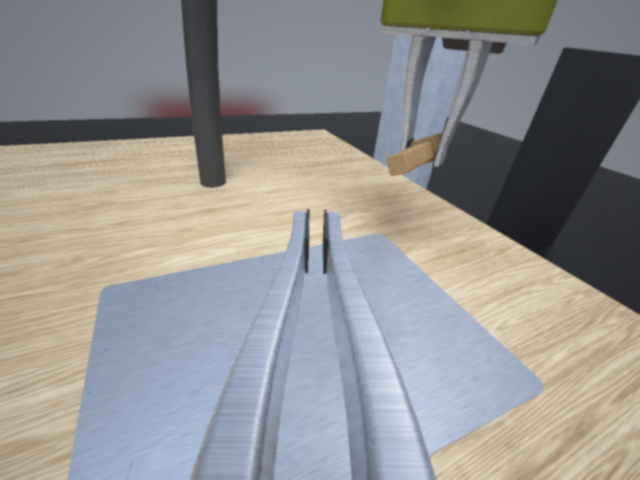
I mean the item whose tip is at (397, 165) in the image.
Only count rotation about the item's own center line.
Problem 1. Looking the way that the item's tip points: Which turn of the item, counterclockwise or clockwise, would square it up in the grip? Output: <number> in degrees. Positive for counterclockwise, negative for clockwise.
28
